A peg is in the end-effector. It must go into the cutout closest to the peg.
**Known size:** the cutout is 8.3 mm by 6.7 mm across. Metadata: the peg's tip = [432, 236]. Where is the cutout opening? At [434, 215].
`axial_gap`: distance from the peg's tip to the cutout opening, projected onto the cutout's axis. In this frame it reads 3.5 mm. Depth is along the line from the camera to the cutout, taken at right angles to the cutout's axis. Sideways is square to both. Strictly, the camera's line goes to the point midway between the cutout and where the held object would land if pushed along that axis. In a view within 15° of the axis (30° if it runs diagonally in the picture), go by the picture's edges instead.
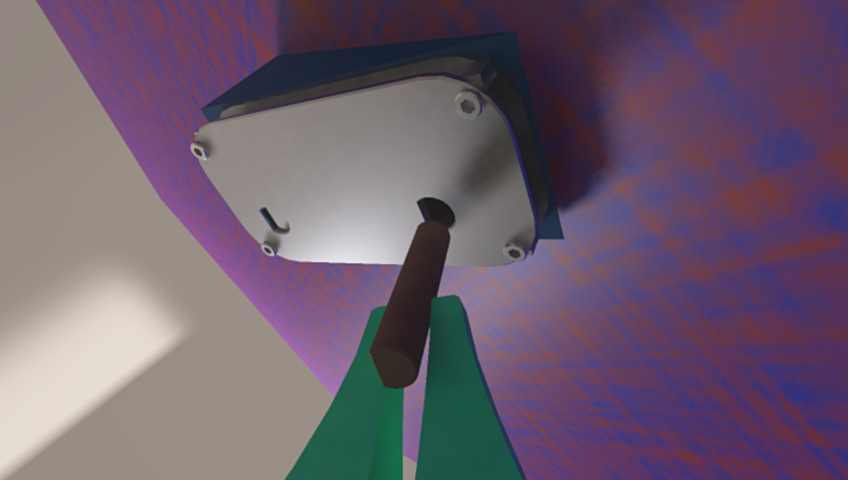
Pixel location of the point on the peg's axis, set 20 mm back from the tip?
[414, 293]

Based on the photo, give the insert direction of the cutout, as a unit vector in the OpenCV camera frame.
[0.40, -0.65, 0.65]

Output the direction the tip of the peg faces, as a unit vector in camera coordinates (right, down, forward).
[0.16, -0.46, 0.87]

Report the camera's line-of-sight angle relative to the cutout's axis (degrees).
46

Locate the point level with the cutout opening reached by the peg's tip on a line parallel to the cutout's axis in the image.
[439, 224]

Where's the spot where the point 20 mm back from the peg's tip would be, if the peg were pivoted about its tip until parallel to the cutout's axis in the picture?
[387, 312]

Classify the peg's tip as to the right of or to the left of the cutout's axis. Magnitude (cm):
0.17 cm right

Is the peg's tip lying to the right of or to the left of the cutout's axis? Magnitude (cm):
0.17 cm right

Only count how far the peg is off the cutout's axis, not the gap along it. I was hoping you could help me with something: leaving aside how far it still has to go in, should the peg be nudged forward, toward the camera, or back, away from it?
forward

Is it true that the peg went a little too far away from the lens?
Yes

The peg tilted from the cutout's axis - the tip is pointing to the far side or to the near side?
far side

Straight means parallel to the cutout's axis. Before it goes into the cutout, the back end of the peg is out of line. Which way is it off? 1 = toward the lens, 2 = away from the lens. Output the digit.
1
